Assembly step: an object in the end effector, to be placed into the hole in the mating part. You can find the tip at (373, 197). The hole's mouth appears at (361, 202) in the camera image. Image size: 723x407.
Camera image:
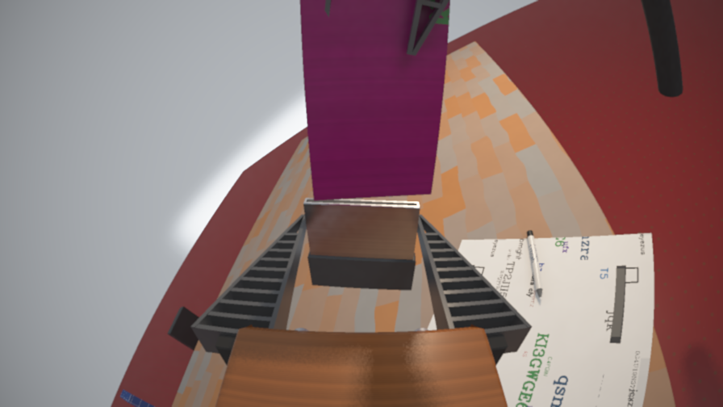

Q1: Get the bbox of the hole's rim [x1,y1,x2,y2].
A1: [306, 198, 417, 206]

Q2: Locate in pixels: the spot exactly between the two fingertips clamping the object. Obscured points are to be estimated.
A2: (366, 46)

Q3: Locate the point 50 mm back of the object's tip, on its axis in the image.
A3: (376, 87)

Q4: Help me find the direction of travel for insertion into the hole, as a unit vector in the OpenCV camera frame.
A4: [0.00, 0.83, 0.56]

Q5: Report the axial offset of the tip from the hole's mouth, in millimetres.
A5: 10.0 mm

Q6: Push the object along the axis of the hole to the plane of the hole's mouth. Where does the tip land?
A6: (373, 215)

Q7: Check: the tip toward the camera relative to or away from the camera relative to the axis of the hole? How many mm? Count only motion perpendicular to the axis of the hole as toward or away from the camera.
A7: toward, 10.7 mm

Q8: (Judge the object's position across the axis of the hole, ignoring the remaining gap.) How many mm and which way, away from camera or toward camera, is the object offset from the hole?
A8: 10.7 mm toward the camera.

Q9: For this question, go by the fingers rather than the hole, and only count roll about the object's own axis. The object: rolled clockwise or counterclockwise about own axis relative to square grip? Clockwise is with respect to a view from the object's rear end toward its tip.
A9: counterclockwise

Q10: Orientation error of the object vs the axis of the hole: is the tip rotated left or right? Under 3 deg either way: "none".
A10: none

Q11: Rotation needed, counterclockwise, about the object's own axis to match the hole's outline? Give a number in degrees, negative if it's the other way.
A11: -10
